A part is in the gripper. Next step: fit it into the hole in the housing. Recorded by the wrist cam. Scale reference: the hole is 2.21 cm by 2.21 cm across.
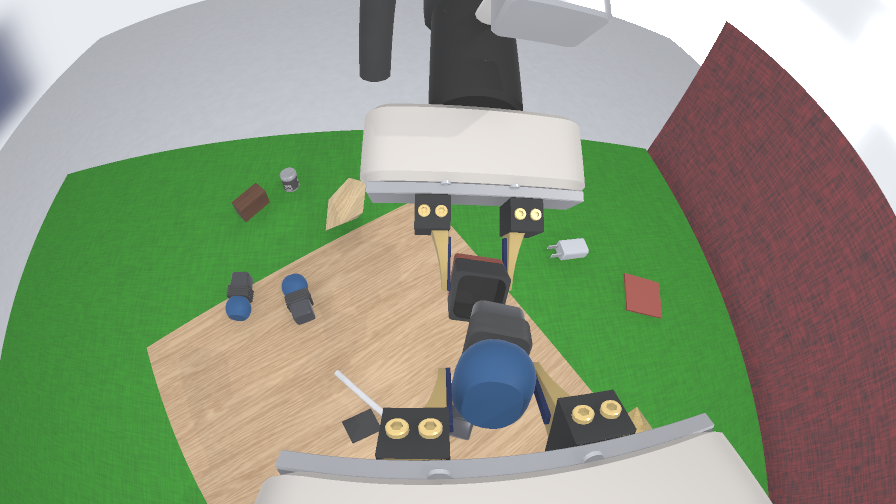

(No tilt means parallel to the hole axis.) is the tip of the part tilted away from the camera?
yes
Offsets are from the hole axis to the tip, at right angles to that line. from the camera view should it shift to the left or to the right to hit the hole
to the left
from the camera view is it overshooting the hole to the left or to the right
to the right
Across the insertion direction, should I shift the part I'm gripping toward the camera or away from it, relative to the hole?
I should shift it toward the camera.
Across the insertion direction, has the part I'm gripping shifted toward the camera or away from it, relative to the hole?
It has shifted away from the camera.
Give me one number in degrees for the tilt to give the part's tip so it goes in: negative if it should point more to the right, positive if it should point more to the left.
+8°
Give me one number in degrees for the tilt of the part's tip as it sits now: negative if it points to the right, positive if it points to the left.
-8°
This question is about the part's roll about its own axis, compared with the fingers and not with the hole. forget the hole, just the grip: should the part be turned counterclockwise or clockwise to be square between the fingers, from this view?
counterclockwise
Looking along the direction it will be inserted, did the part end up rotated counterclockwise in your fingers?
No
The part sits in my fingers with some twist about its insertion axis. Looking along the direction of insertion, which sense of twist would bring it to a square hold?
Counterclockwise
